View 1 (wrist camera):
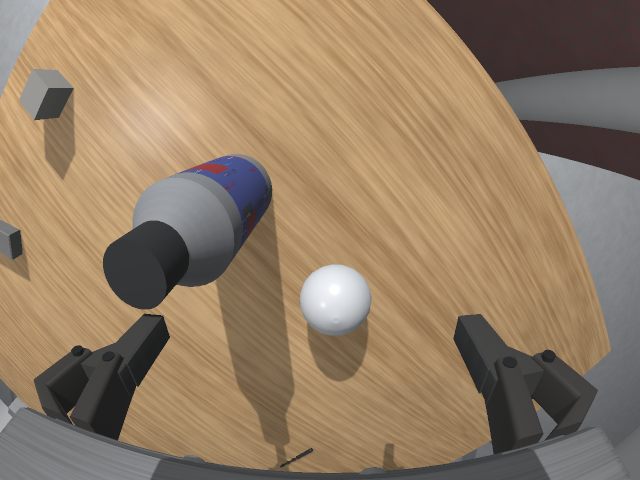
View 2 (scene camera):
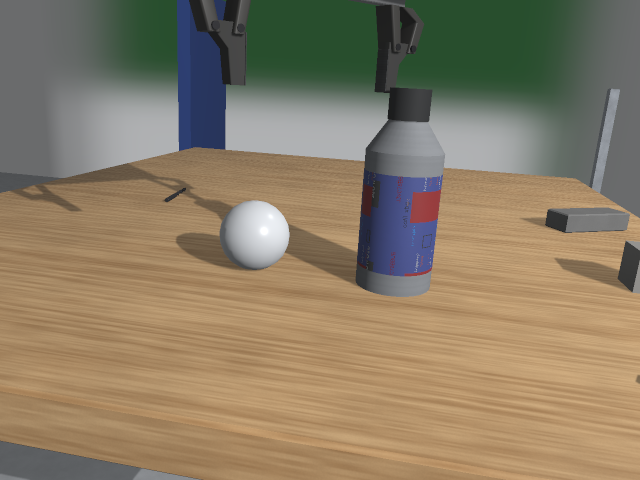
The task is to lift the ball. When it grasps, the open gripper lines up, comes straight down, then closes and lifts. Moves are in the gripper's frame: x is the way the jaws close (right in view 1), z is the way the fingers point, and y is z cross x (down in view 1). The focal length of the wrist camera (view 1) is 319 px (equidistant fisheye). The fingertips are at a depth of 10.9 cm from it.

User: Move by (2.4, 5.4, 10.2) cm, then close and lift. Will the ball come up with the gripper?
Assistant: Yes

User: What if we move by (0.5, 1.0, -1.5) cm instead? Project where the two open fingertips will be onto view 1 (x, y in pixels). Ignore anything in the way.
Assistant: (170, 372) and (475, 373)

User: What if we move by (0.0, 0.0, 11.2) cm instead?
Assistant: (239, 230) and (399, 227)

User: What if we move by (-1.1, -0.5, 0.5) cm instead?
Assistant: (146, 306) and (426, 310)

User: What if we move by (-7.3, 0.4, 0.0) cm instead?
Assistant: (52, 318) and (256, 341)

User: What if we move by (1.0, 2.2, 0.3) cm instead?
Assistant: (203, 365) and (463, 362)

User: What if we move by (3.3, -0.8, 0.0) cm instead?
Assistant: (242, 314) and (533, 303)

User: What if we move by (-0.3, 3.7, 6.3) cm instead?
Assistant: (222, 315) and (405, 314)

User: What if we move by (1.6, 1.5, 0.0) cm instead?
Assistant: (211, 359) and (484, 353)
